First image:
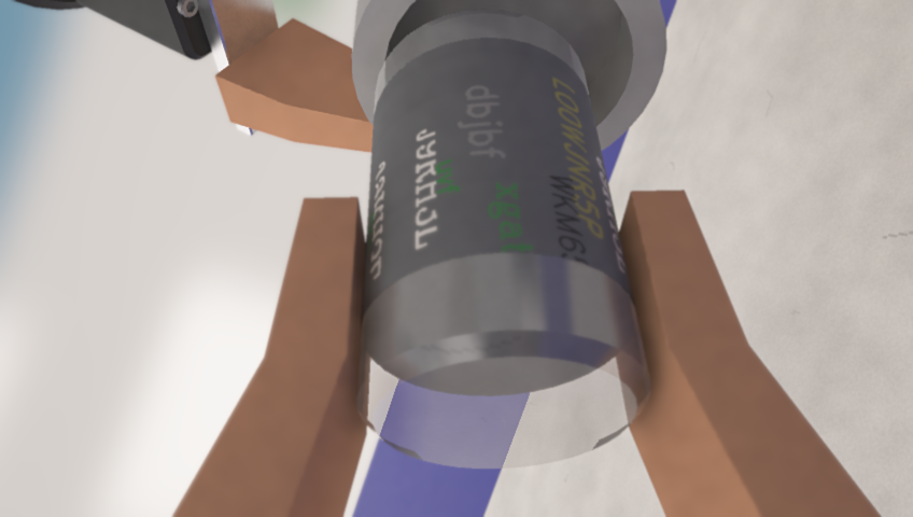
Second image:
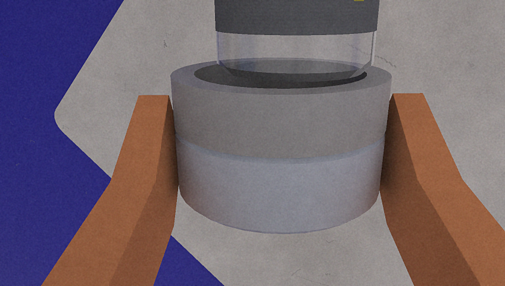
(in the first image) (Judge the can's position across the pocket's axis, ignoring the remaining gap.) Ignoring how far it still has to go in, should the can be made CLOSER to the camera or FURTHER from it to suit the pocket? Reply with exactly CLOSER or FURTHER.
CLOSER
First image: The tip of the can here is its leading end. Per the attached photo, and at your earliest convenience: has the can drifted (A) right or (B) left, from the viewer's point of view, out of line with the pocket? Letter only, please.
B
